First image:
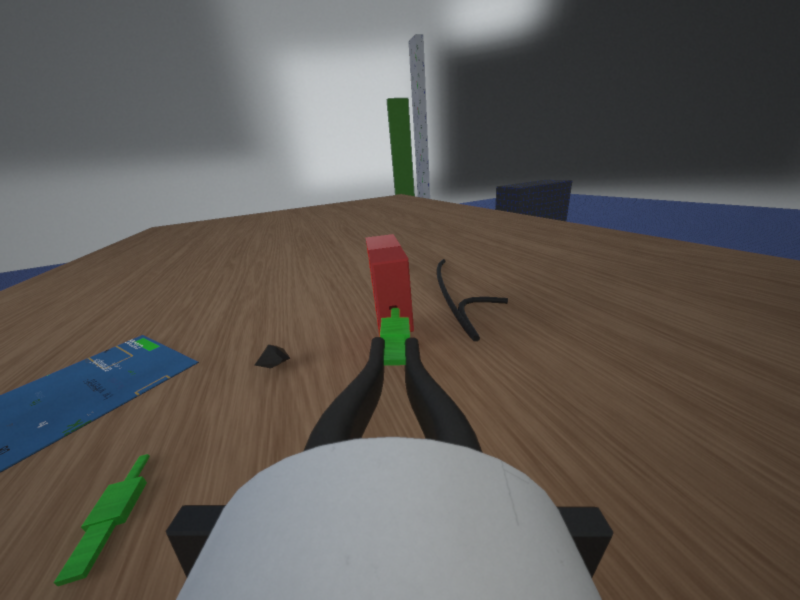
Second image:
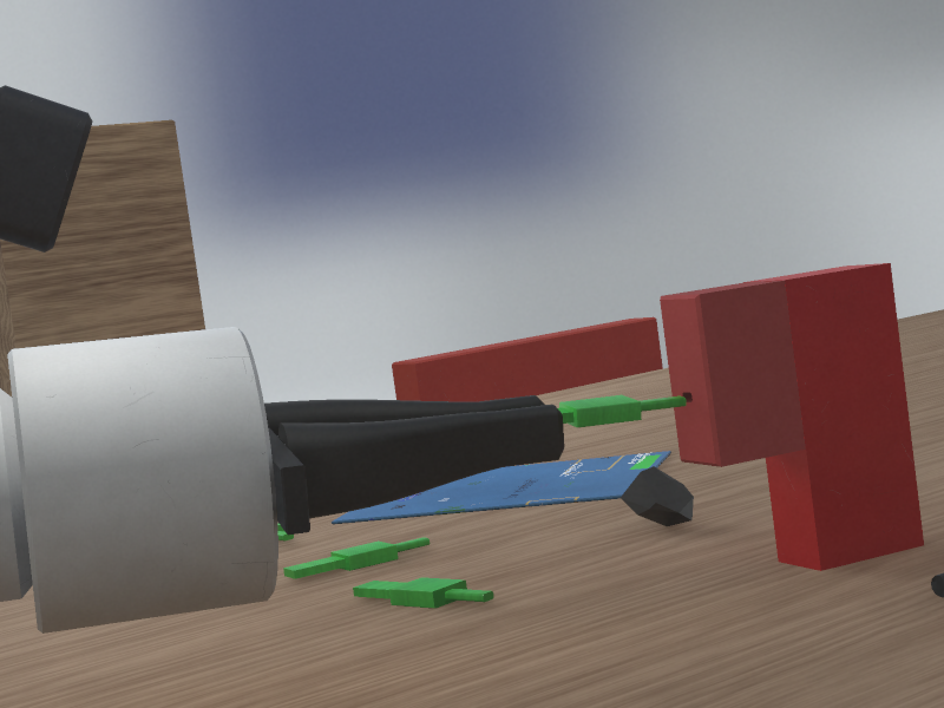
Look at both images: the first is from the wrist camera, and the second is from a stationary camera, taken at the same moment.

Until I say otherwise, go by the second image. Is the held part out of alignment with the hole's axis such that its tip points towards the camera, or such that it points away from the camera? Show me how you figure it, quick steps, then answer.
If it were straight, the held part would be seen about 60° from end-on
It's seen about 68° from end-on
Its rear end leans 68 - 60 = 8° away from the camera, so its tip points towards the camera
Answer: towards
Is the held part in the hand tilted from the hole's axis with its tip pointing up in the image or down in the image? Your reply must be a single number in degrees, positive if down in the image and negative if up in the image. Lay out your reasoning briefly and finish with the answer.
Tip at (682, 401)
30 mm back along its center line: (583, 413)
If it were straight, that would be at (589, 418)
The difference has a component of 6.8 px up in the image
At about 3.62 px/mm, that's 6.8 / 3.62 = 1.9 mm
Its rear end leans asin(1.9 / 30) = 4° that way, so its tip points down in the image
Answer: 4
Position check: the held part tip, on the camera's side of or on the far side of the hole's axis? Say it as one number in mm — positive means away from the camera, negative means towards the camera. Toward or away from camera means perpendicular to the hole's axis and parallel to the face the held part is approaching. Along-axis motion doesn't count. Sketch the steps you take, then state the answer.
The second image: tip at (682, 401), hole at (687, 397)
The first image: tip at (395, 310), hole at (393, 307)
Let g be the gap along the axis, d the offset away from the second image's camera, and s the offset downward in the second image
s ≈ 0.8 mm
In the second image it looks 1.4 mm out along the axis: 0.86 g + 0.51 d = 1.4
In the first image it looks 0.9 mm across the axis (right is positive): -1.0 d - 0.04 s = 0.9
Solving: g = 2.2 mm, d = -0.9 mm
Answer: -0.9
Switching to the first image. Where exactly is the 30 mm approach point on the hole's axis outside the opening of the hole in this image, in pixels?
(401, 333)
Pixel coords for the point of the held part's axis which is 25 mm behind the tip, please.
(395, 330)
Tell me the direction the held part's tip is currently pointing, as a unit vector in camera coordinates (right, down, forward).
[-0.01, -0.38, 0.92]
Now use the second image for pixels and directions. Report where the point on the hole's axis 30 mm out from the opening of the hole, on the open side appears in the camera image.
(594, 414)
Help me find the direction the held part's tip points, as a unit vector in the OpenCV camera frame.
[0.96, -0.10, 0.27]
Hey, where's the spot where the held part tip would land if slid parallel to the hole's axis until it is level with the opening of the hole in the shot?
(689, 399)
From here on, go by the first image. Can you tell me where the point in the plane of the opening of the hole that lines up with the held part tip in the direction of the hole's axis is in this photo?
(394, 308)
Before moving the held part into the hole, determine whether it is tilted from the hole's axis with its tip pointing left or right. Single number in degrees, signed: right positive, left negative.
8
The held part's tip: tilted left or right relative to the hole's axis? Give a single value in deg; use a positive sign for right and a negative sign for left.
8
